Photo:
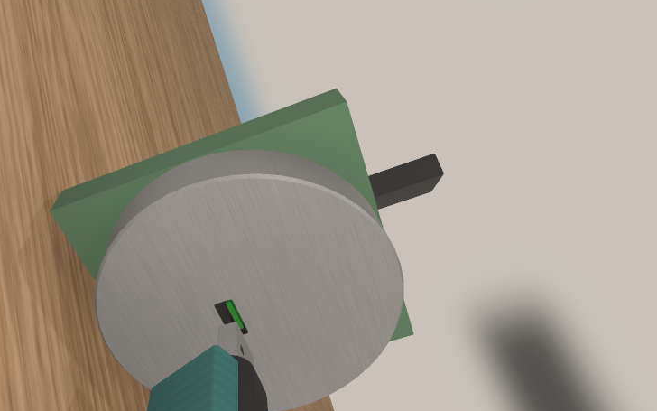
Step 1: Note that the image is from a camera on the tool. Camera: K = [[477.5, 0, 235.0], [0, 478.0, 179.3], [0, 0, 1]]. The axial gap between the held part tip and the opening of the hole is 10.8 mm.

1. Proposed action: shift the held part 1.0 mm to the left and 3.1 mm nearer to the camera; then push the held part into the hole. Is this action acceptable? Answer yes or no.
No. That move goes the wrong way. Move the held part 1.0 mm to the left and 3.1 mm further from the camera. Then slide it straight in.
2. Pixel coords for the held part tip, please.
[236, 341]
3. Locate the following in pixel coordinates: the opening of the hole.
[231, 319]
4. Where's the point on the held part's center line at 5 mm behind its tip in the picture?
[236, 358]
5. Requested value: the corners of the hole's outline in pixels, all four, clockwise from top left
[213, 304], [231, 298], [249, 333], [231, 338]
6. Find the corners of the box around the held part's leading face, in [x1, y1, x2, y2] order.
[218, 320, 253, 362]
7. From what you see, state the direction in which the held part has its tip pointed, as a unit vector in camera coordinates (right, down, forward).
[0.00, -0.43, 0.90]
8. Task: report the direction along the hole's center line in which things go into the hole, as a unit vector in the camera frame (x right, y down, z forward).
[-0.03, -0.45, 0.89]
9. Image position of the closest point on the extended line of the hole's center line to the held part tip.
[232, 351]
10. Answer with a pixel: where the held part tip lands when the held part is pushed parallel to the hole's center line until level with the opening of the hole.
[235, 309]
